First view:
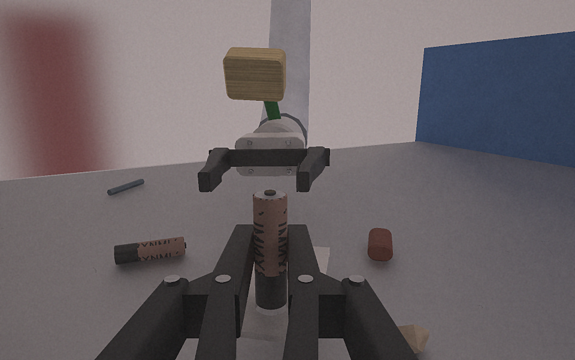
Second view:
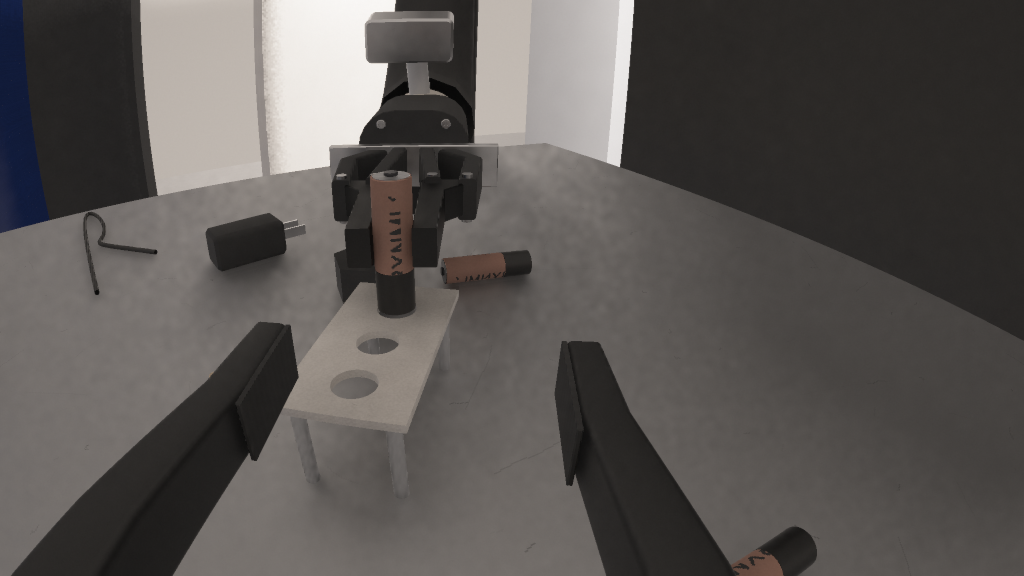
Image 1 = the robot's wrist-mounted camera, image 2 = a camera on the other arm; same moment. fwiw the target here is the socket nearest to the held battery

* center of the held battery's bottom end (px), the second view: [396, 306]
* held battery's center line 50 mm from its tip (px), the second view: [390, 175]
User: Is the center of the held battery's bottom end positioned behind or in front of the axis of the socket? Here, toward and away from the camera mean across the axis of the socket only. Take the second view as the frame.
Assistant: in front
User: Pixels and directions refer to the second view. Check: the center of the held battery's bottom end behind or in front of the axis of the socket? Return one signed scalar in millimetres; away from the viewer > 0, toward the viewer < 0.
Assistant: -1.2
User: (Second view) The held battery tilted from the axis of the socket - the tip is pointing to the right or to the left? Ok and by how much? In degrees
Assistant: 0°
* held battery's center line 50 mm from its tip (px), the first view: [270, 194]
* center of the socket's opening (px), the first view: [271, 305]
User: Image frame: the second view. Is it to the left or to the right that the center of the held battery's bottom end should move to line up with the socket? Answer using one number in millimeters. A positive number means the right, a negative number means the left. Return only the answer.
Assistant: -0.1
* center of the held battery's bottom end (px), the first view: [271, 300]
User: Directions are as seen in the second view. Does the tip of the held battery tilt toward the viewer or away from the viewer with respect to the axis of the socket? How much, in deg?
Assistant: 0°
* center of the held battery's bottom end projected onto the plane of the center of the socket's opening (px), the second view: [397, 310]
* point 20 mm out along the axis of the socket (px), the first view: [271, 264]
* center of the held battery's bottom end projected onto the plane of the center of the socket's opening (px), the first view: [271, 303]
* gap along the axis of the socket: 1.4 mm
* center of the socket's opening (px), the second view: [396, 308]
